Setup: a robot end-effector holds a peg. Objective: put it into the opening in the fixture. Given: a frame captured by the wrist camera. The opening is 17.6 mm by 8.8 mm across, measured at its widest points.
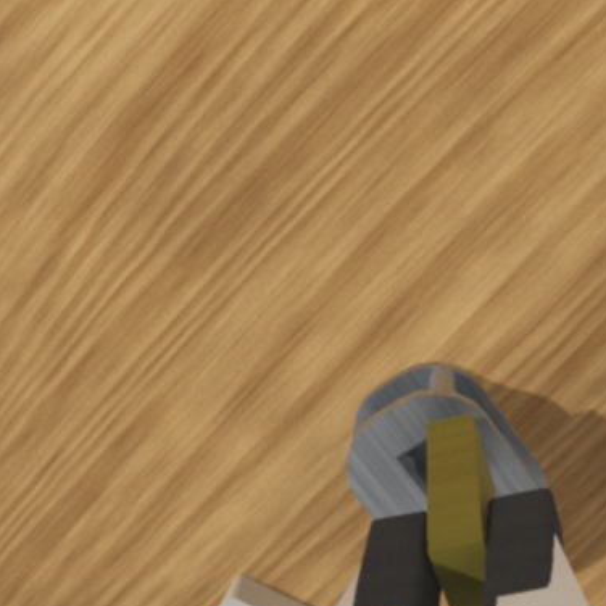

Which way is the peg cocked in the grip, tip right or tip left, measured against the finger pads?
left
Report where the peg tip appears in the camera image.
[461, 455]
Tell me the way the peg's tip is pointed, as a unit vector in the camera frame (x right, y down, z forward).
[-0.06, -0.35, 0.93]
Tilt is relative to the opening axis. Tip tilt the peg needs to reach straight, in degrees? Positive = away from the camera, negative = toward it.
+12°
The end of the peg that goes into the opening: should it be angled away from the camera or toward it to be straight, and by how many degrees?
Away from the camera, 12°
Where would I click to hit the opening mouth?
[444, 480]
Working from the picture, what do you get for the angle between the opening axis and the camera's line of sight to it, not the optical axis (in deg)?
25 degrees
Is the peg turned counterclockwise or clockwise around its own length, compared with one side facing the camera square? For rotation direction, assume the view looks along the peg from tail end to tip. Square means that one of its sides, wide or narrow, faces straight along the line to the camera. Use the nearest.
counterclockwise
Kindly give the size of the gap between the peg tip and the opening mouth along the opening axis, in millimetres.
6 mm
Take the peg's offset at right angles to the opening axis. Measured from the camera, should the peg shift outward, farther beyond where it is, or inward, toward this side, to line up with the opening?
Outward
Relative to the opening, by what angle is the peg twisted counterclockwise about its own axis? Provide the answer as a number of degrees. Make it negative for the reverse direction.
-20
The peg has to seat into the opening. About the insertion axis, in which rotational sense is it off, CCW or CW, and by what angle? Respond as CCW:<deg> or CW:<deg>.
CW:20
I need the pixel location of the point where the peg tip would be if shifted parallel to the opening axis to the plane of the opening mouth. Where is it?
[460, 443]
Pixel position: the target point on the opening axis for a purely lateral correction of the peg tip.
[445, 493]
